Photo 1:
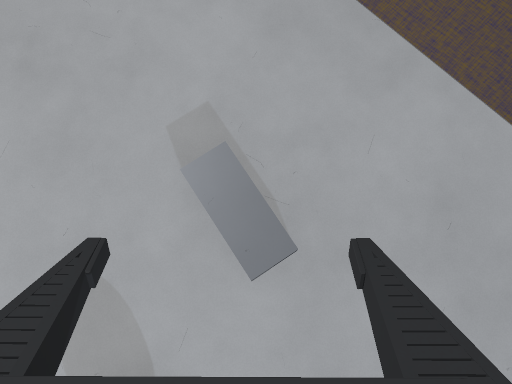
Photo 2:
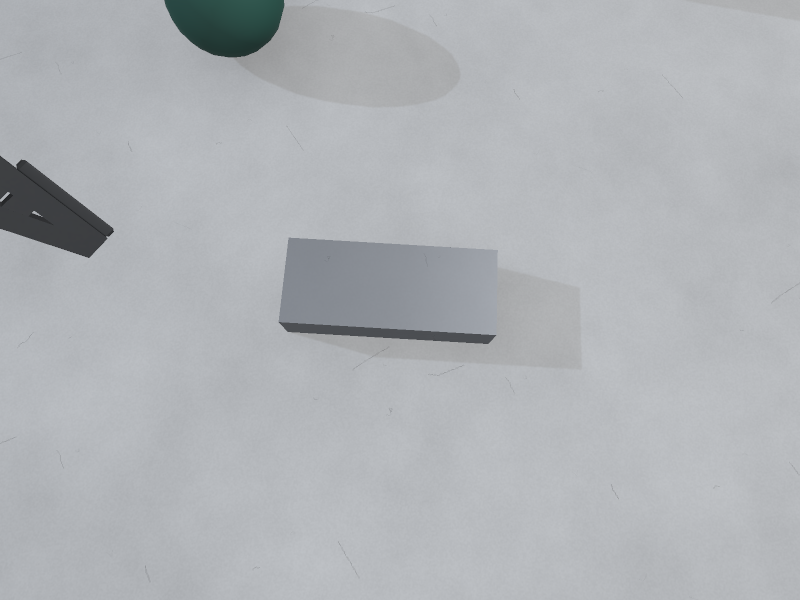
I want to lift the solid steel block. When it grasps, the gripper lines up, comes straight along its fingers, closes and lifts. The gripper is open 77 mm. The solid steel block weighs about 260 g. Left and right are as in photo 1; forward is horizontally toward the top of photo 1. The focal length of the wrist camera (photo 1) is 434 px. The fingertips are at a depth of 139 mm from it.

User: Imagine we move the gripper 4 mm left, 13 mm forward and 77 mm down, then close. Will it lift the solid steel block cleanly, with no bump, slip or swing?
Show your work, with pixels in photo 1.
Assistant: Open fingertips: (155, 235) and (309, 235)
Their height above the table: 25 mm
Way in: clear.
Between the pads: nothing. They close 9 mm to the side of it.
Answer: No.

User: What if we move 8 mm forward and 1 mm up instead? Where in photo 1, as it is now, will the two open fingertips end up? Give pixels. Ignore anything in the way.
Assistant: (109, 221) and (348, 221)

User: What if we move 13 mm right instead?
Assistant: (149, 245) and (389, 246)
